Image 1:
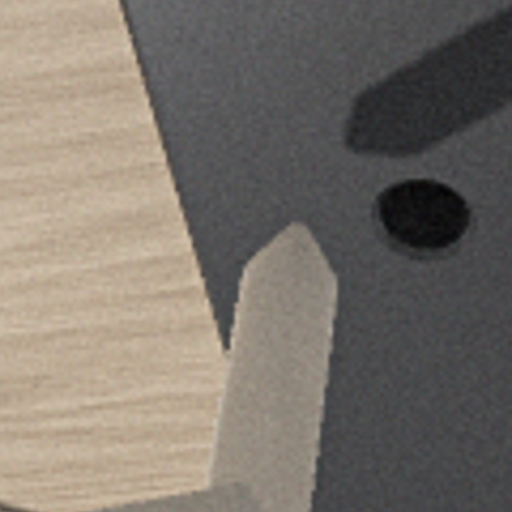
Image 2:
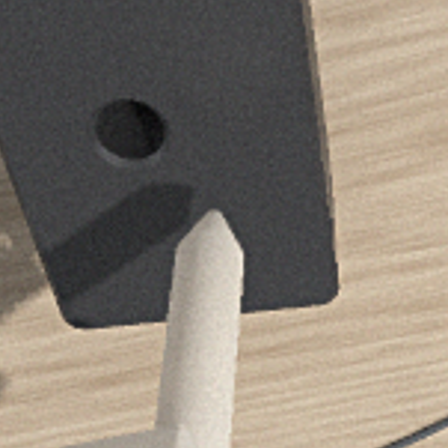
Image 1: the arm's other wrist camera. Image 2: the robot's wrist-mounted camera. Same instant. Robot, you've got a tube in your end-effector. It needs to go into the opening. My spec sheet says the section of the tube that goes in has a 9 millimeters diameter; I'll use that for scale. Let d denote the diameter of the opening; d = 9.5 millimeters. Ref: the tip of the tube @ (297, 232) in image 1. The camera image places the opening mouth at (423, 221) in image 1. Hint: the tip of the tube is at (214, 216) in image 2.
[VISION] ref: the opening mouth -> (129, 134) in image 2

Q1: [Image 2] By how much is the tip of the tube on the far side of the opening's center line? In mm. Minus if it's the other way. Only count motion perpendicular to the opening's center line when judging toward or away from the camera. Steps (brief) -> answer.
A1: Image 2: tip at (214, 216), opening at (129, 134)
Image 1: tip at (297, 232), opening at (423, 221)
Let g be the gap along the axis, d the offset away from image 2's camera, and s the offset to the right in image 2
s ≈ 12.2 mm
In image 2 it looks 8.7 mm out along the axis: 0.56 g + 0.82 d - 0.05 s = 8.7
In image 1 it looks 2.9 mm out along the axis: 0.66 g - 0.75 d - 0.03 s = 2.9
Solving: g = 10.1 mm, d = 4.5 mm
Answer: 4.5
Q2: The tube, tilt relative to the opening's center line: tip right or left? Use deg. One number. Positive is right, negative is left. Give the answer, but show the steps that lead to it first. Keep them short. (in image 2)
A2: Tip at (214, 216)
30 mm back along its center line: (197, 383)
If it were straight, that would be at (208, 372)
The difference has a component of 9.6 px left
At about 8.34 px/mm, that's 9.6 / 8.34 = 1.2 mm
Its rear end leans asin(1.2 / 30) = 2° that way, so its tip points right
Answer: 2
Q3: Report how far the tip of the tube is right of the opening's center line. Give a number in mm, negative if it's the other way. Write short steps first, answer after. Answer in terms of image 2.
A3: Tip at (214, 216), opening at (129, 134)
Gap along the axis ≈ 10.1 mm
Pushed straight in, it lands at (215, 172)
Its miss has a component of 88.6 px right
Scale that way ≈ 7.27 px/mm
Offset = 88.6 / 7.27 = 12.2 mm
Answer: 12.2
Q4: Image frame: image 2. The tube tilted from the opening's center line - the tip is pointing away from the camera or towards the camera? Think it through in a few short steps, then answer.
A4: If it were straight, the tube would be seen about 38° from end-on
It's seen about 42° from end-on
Its rear end leans 42 - 38 = 4° away from the camera, so its tip points towards the camera
Answer: Towards
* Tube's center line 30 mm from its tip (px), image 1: (265, 447)
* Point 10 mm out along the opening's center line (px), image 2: (124, 178)
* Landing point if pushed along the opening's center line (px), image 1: (311, 166)
